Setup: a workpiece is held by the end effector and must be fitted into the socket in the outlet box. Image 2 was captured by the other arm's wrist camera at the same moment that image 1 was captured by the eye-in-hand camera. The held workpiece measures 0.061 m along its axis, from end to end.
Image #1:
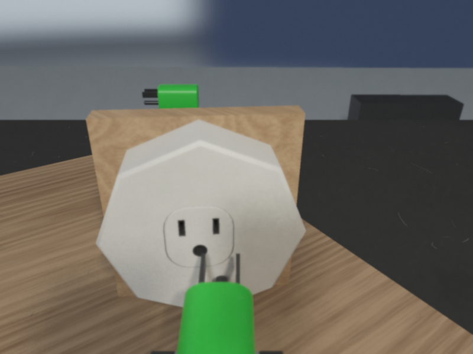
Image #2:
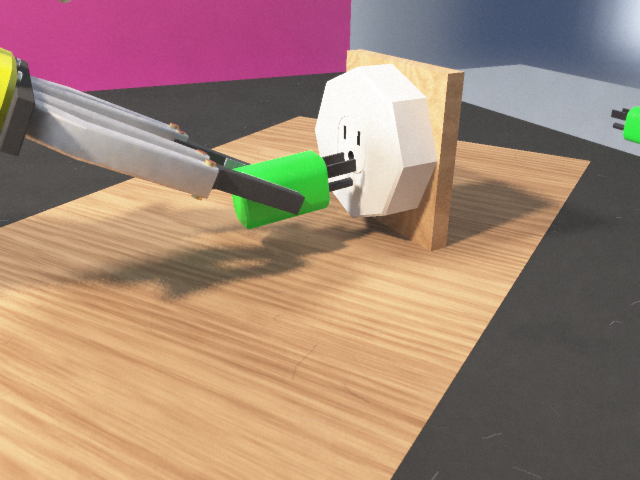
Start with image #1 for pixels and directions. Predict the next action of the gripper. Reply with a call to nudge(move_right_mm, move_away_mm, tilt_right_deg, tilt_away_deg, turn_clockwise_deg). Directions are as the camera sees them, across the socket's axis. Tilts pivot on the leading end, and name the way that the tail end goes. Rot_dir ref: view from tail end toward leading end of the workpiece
nudge(-7.4, -11.1, 6, -6, 1)
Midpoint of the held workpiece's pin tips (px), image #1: [221, 268]
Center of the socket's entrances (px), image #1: [199, 238]
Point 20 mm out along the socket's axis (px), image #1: [200, 275]
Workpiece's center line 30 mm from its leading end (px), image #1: [217, 340]
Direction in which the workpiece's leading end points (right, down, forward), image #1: [0.00, -0.56, 0.83]
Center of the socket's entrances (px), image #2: [351, 145]
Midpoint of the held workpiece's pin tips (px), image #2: [350, 170]
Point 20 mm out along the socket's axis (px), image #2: [318, 150]
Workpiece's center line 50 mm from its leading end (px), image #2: [259, 194]
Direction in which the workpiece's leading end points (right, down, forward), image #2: [0.90, -0.27, 0.34]
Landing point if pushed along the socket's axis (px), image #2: [359, 169]
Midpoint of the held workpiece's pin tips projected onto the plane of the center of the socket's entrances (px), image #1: [220, 259]
